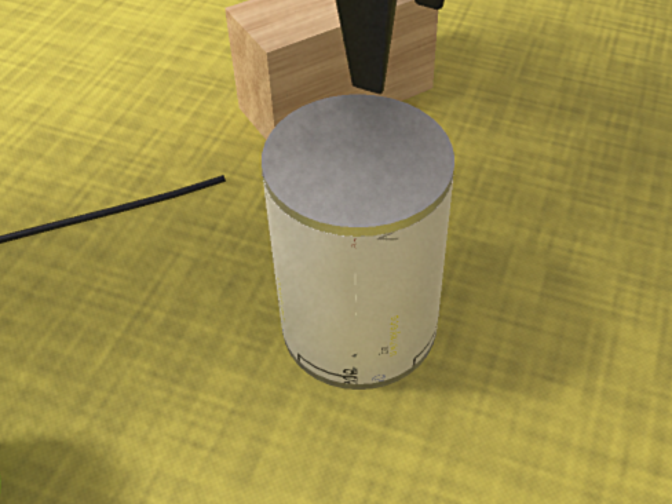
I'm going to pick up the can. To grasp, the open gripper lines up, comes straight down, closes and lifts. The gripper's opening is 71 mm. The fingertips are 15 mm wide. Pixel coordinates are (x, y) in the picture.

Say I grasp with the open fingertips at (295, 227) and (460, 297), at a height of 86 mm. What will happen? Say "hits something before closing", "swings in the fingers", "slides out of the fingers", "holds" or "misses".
hits something before closing
